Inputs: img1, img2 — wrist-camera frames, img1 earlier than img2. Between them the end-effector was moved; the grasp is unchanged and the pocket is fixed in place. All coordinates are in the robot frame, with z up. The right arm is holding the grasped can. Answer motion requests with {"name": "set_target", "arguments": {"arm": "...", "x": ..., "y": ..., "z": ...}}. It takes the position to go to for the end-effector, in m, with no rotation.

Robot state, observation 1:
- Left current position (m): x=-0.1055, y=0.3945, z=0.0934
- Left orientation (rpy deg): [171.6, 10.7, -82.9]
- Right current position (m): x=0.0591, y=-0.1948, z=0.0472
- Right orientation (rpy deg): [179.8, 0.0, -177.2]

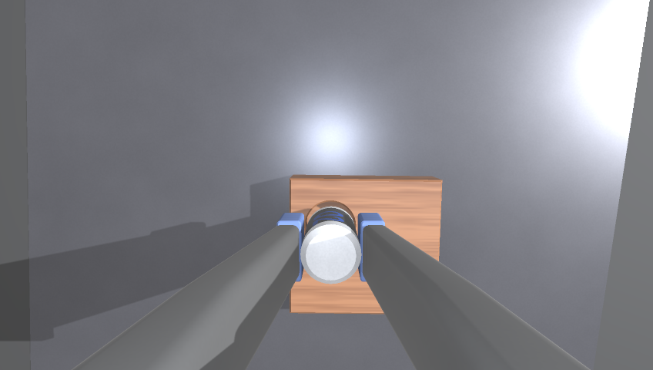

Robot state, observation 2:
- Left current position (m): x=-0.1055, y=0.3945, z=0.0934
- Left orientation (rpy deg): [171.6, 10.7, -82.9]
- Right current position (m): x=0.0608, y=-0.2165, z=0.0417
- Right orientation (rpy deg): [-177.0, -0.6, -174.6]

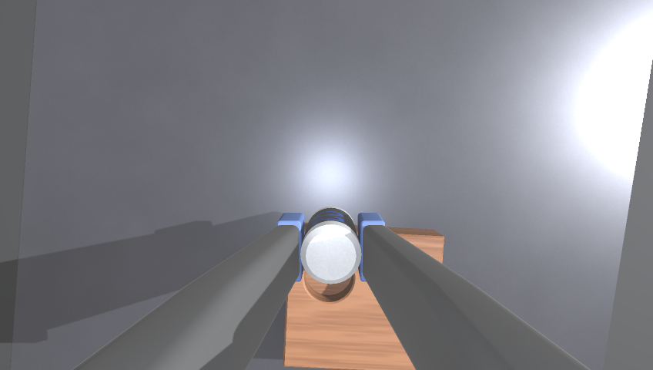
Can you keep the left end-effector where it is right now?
{"name": "set_target", "arguments": {"arm": "left", "x": -0.1055, "y": 0.3945, "z": 0.0934}}
